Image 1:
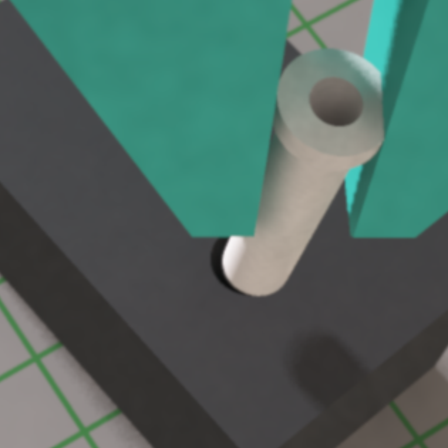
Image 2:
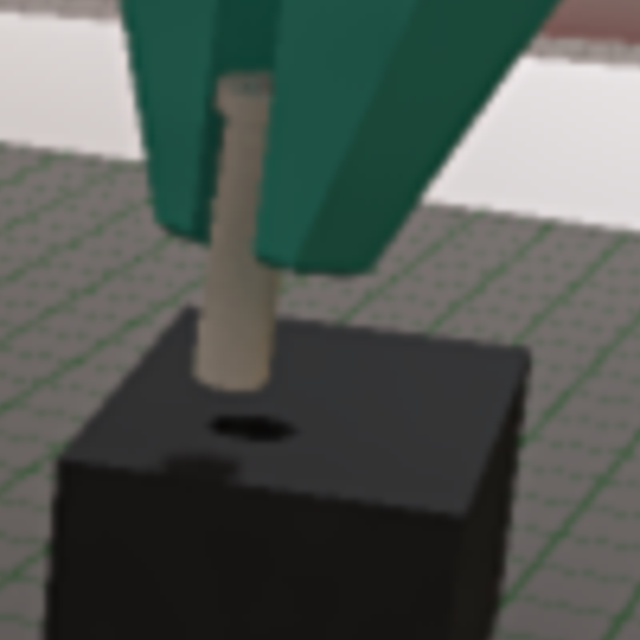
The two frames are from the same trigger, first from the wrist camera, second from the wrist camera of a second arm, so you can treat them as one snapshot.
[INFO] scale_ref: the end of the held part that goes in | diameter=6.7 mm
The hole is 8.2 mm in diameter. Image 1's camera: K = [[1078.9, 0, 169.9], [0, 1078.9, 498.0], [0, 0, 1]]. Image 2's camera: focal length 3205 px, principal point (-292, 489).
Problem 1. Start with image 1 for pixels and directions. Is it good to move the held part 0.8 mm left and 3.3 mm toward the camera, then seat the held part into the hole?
No. That move goes the wrong way. Swing the held part's back end 6 degrees left, pivoting on its tip. Move the held part 0.8 mm left and 3.3 mm away from the camera. Then push it straight in.
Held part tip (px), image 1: (256, 264)
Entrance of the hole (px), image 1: (249, 259)
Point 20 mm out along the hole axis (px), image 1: (273, 149)
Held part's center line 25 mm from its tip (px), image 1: (326, 121)
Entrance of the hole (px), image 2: (252, 427)
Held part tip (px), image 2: (229, 375)
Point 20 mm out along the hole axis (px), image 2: (272, 217)
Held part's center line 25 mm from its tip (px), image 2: (265, 115)
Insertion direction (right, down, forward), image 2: [-0.04, 0.95, 0.31]
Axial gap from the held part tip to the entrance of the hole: 5.4 mm
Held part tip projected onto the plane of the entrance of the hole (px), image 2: (224, 432)
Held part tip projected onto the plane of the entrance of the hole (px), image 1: (250, 289)
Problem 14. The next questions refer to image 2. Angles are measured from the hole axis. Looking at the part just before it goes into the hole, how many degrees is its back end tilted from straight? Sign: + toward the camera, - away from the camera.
+6°
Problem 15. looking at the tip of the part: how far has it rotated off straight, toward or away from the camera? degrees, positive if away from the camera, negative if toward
+6°
